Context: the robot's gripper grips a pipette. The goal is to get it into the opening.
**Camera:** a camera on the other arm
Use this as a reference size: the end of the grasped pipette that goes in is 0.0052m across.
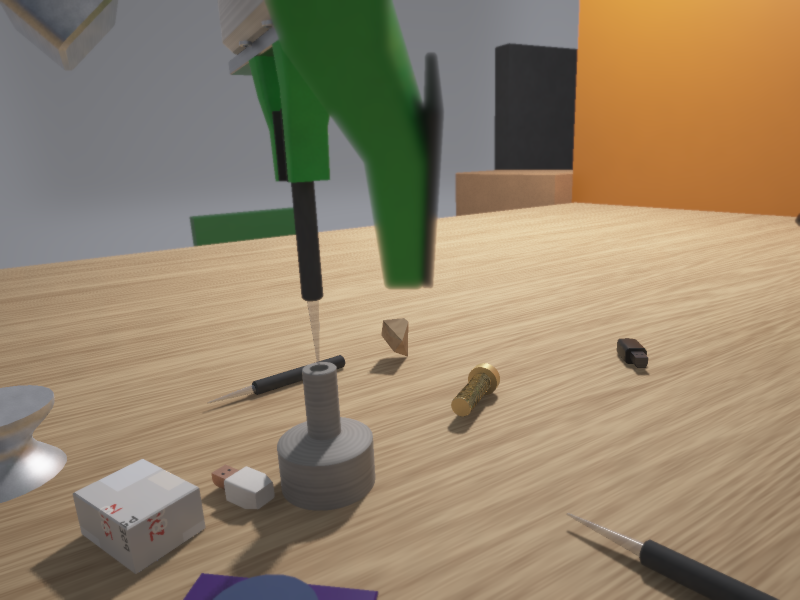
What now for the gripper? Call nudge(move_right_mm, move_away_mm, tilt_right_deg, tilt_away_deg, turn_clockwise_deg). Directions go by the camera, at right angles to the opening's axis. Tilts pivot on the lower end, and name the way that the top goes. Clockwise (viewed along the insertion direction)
nudge(0.2, 0.1, 0, 0, 0)
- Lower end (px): x=318, y=365
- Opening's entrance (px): x=319, y=367
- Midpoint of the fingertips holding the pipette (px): x=302, y=180
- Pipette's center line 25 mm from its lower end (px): x=313, y=310
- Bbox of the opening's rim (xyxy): [309, 364, 328, 371]
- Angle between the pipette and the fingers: 0 degrees
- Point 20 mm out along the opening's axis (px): x=315, y=324
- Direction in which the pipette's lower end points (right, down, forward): [0.04, 0.96, 0.26]
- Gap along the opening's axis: 1.2 mm
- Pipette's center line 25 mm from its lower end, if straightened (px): x=313, y=310
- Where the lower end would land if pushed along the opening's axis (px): x=318, y=368
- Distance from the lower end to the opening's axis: 0.2 mm
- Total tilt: 0 degrees
